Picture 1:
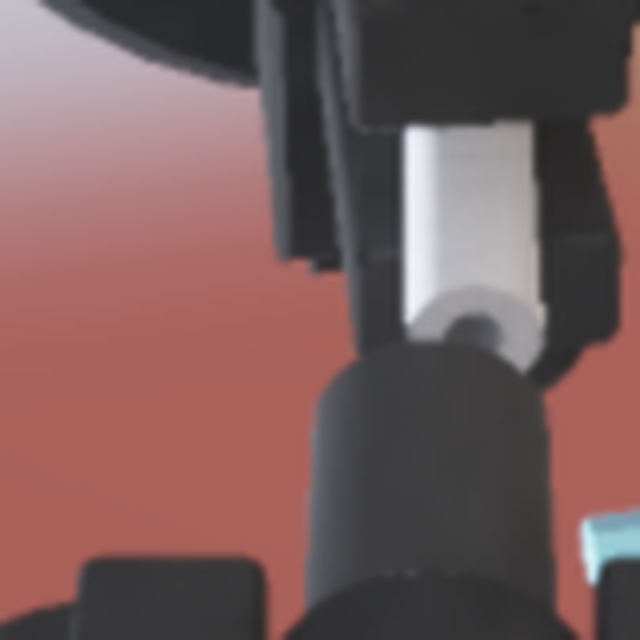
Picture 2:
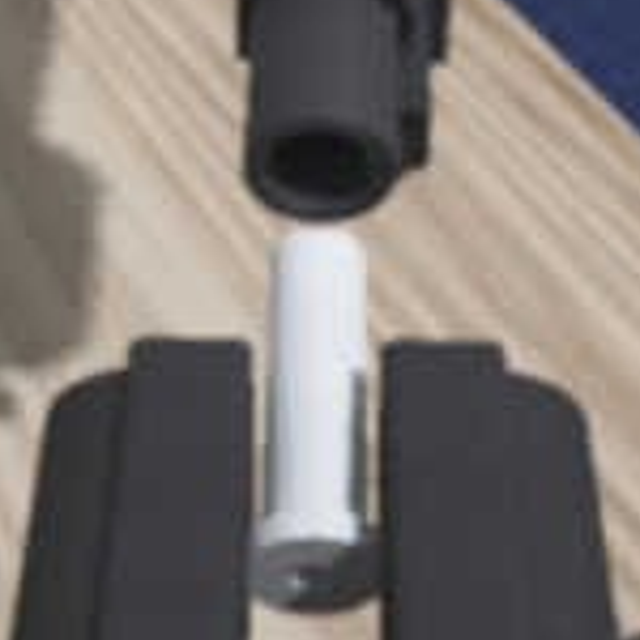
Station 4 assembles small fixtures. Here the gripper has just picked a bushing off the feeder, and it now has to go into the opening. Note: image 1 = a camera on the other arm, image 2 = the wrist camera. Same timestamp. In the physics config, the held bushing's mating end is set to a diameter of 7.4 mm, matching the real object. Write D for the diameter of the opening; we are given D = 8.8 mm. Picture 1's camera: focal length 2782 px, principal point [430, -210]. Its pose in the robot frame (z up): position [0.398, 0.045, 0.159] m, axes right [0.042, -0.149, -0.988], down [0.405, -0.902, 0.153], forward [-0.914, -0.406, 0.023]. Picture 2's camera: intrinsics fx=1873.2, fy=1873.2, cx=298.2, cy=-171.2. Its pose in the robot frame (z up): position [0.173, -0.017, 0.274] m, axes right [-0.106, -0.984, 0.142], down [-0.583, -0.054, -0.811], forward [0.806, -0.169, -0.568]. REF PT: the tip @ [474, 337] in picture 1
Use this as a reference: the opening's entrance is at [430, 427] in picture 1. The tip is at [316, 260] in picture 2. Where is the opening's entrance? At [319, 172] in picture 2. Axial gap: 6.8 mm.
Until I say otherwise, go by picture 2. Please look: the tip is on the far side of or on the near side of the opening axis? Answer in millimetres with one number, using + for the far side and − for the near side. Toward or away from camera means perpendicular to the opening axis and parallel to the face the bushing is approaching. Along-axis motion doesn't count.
+2
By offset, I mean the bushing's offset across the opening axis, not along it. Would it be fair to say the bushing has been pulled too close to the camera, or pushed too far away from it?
pushed
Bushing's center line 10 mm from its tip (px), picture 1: [472, 220]
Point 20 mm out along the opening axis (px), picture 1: [430, 182]
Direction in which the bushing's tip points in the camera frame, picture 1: [0.00, 0.51, -0.86]
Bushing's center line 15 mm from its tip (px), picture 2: [315, 429]
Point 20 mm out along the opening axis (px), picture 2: [312, 387]
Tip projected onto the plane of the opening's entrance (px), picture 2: [319, 192]
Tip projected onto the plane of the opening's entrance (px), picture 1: [476, 427]
